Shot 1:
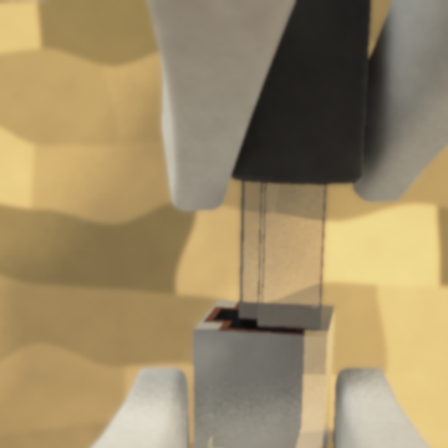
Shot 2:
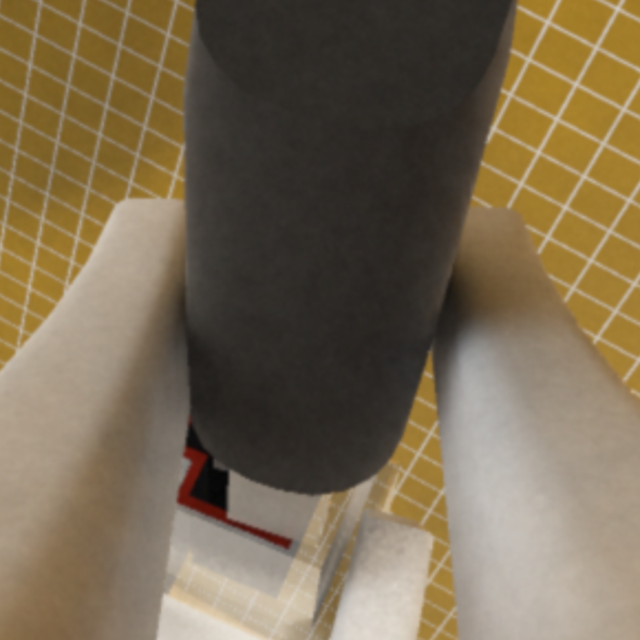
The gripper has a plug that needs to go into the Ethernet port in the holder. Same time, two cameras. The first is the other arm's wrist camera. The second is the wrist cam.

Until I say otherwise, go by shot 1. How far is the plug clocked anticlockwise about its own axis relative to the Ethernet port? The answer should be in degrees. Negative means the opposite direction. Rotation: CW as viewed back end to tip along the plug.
+5
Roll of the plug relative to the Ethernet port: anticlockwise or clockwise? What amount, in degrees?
5° anticlockwise
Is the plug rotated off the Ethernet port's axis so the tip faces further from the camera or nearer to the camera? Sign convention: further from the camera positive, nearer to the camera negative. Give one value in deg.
-1
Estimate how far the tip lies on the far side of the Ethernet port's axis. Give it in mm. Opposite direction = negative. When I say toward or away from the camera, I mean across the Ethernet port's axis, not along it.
-1.0
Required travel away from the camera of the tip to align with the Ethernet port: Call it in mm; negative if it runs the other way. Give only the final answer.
+1.0
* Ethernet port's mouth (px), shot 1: x=268, y=317
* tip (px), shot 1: x=290, y=317
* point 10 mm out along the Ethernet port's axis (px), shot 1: x=270, y=227
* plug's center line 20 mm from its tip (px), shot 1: x=296, y=130
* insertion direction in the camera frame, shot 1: [-0.02, 0.95, 0.30]
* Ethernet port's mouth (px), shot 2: x=269, y=440
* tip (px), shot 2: x=297, y=461
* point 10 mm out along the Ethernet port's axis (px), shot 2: x=273, y=383
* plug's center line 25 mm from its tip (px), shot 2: x=320, y=293
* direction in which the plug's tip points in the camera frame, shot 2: [-0.07, 0.53, 0.84]
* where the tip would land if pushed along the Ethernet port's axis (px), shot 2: x=297, y=462
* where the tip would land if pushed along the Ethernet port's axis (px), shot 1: x=290, y=319
